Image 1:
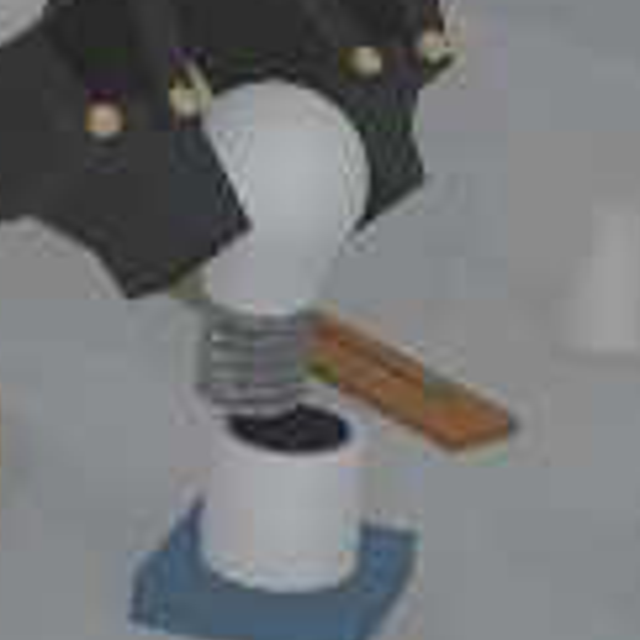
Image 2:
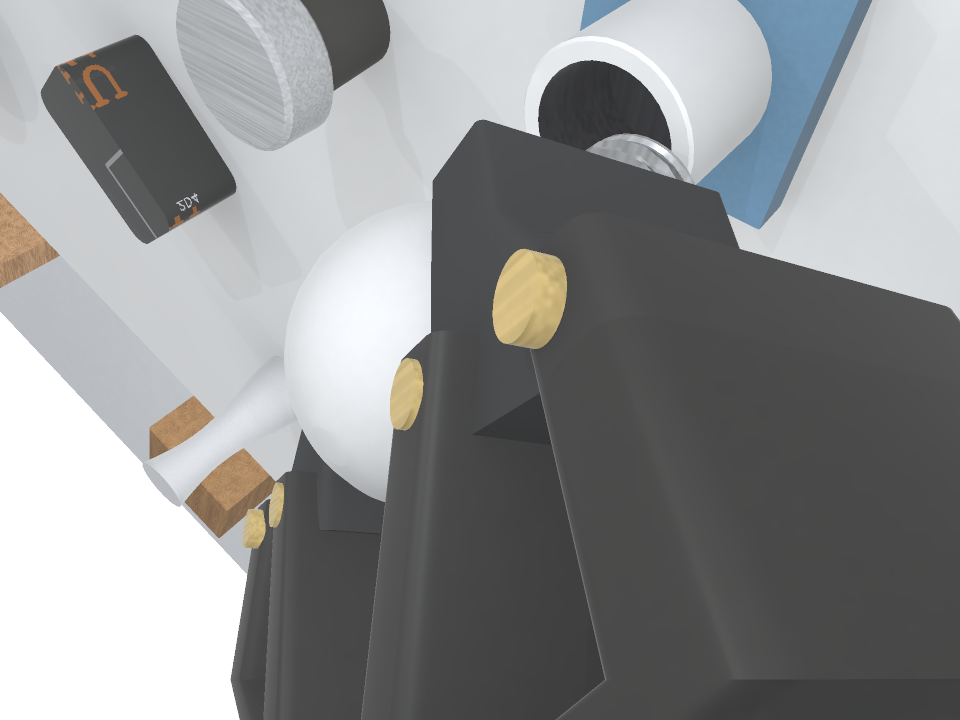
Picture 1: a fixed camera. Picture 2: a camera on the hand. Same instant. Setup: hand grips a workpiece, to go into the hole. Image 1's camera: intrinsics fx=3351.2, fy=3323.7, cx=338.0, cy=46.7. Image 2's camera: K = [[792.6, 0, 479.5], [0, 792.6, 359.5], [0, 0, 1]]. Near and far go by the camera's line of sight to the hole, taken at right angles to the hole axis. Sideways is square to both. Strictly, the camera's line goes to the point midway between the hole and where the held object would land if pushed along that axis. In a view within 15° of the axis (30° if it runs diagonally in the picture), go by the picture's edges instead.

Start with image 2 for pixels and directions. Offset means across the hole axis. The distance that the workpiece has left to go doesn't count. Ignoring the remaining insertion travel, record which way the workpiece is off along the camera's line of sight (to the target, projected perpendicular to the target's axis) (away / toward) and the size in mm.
Toward, 0.9 mm
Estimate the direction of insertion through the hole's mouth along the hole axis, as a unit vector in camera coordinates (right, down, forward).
[0.62, -0.56, 0.55]
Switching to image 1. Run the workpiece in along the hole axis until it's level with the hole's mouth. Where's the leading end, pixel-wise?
(248, 408)
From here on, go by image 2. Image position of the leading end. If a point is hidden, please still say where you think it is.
(639, 199)
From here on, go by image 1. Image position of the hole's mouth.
(289, 427)
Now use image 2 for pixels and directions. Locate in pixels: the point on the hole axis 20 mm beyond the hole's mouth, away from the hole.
(500, 215)
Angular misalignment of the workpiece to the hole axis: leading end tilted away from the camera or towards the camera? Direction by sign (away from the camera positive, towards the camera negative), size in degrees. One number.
1
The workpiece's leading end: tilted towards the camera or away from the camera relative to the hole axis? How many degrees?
Away, 1°
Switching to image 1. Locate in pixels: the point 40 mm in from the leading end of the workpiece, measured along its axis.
(273, 148)
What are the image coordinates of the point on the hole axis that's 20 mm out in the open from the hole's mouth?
(301, 303)
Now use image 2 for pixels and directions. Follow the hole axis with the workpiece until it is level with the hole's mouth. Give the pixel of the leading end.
(649, 189)
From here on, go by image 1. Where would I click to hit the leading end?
(249, 393)
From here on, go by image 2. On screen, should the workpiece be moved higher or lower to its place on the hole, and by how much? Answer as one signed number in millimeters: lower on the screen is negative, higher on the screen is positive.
+8.4 mm
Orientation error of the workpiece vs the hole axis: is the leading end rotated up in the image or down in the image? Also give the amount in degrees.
Down, 2°
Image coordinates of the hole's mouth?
(601, 138)
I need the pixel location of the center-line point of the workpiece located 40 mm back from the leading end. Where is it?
(407, 384)
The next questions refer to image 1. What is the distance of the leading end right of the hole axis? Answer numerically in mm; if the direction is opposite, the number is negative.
-6.5
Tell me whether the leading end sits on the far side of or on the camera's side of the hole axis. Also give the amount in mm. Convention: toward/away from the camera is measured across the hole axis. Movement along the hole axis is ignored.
Far side, 5.5 mm
